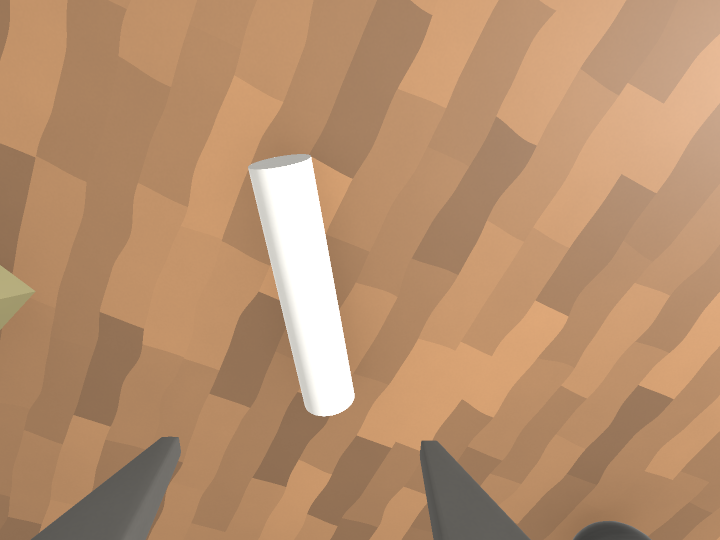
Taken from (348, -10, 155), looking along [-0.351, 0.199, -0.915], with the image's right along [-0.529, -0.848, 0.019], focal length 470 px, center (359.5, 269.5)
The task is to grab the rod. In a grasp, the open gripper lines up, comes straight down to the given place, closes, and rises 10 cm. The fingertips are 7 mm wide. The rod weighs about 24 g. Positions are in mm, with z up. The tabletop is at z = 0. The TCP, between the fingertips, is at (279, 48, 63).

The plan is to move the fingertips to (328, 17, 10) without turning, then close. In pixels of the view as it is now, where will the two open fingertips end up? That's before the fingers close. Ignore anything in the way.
(209, 169) and (408, 175)

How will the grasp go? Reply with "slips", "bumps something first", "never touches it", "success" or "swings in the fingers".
success

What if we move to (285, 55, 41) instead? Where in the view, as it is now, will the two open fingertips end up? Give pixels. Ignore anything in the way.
(171, 387) and (379, 390)

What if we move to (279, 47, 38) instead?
(209, 382) and (411, 386)
